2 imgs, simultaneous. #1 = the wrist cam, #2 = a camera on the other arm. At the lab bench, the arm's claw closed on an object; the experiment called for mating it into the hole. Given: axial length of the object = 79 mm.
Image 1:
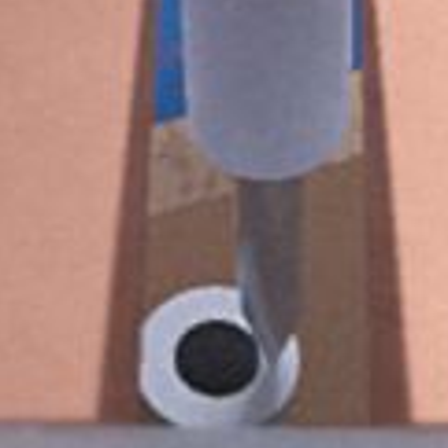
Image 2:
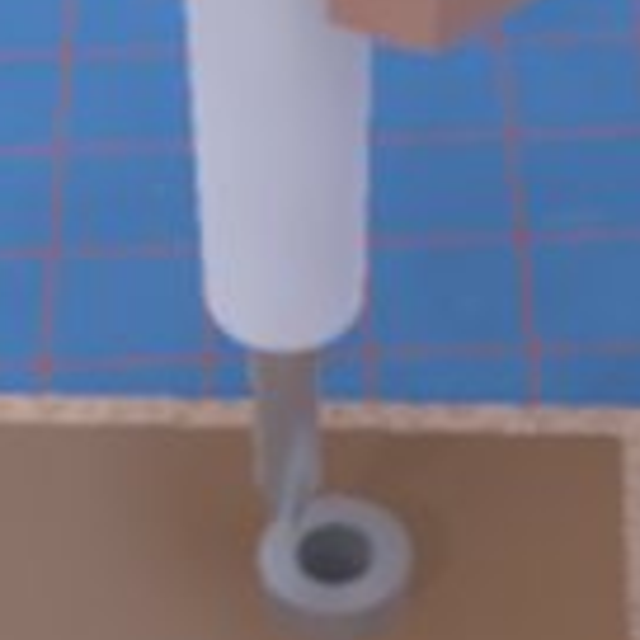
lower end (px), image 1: [273, 362]
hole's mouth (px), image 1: [217, 358]
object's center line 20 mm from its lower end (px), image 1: [270, 198]
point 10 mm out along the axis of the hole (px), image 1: [221, 285]
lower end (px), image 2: [289, 534]
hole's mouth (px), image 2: [334, 553]
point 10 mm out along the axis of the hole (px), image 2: [331, 471]
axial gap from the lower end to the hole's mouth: 0.2 mm
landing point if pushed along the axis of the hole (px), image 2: [289, 535]
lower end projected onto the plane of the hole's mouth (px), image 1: [273, 363]

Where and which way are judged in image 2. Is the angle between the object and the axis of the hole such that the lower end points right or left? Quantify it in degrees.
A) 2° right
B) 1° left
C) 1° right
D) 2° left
D

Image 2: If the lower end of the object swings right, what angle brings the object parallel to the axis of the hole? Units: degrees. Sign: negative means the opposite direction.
2

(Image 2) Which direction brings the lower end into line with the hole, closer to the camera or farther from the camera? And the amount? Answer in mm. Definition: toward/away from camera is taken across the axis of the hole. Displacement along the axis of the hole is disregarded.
2.3 mm closer

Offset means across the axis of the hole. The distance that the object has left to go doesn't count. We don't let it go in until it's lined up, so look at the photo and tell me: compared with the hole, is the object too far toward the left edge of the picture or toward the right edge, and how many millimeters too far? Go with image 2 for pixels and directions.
Toward the left edge, 3.9 mm

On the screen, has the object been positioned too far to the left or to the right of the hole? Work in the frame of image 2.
It has been positioned too far to the left.

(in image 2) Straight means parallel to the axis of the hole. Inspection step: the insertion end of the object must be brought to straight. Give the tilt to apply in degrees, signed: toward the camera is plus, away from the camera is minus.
5°

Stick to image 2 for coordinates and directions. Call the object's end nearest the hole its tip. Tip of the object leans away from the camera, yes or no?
Yes
